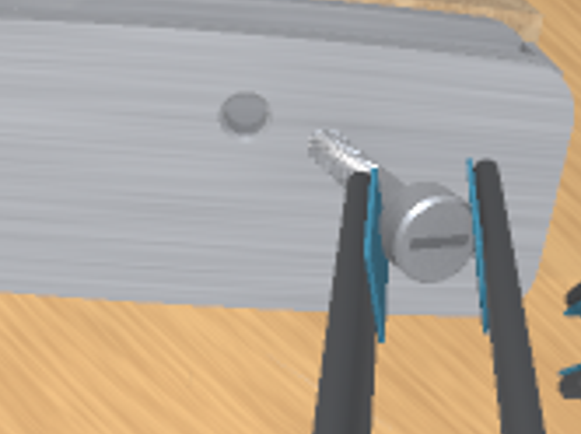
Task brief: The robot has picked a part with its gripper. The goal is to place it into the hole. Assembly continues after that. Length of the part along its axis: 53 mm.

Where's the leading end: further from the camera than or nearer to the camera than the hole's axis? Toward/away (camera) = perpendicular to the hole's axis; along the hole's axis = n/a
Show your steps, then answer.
Leading end at (324, 145), hole at (245, 117)
Gap along the axis ≈ 3.5 mm
Pushed straight in, it lands at (323, 139)
Its miss has a component of 28.4 px further from the camera
Scale that way ≈ 4.39 px/mm
Offset = 28.4 / 4.39 = 6.5 mm
Final answer: further
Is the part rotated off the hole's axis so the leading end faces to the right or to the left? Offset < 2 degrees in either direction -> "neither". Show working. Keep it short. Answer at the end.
Leading end at (324, 145)
50 mm back along its center line: (431, 235)
If it were straight, that would be at (349, 268)
The difference has a component of 85.9 px to the right
At about 6.25 px/mm, that's 85.9 / 6.25 = 13.7 mm
Its back end leans asin(13.7 / 50) = 16° that way, so its leading end points to the left
Final answer: left
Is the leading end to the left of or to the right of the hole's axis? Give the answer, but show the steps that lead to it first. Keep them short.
Leading end at (324, 145), hole at (245, 117)
Gap along the axis ≈ 3.5 mm
Pushed straight in, it lands at (323, 139)
Its miss has a component of 75.8 px to the right
Scale that way ≈ 4.71 px/mm
Offset = 75.8 / 4.71 = 16.1 mm
Final answer: right
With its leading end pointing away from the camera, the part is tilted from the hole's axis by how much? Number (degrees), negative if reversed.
+4
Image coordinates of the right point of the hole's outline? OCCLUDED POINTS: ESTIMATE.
(267, 115)
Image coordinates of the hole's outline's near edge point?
(243, 97)
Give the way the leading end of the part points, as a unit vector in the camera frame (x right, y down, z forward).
[-0.45, -0.33, 0.83]
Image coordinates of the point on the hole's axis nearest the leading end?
(245, 123)
